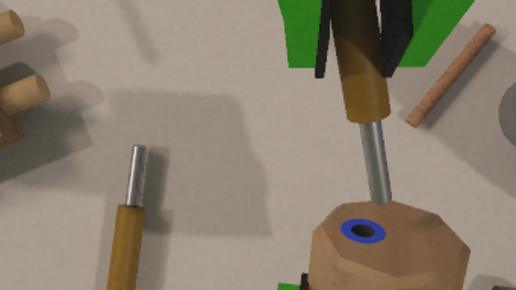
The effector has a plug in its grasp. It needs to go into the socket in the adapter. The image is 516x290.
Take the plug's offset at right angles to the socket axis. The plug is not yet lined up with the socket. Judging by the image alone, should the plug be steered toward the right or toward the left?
Toward the left
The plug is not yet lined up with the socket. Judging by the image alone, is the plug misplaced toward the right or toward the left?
Toward the right
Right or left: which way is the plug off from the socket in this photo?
It's off to the right.
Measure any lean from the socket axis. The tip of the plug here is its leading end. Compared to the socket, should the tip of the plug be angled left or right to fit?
Left.
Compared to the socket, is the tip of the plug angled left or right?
Right.
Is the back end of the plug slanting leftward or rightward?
It slants leftward.
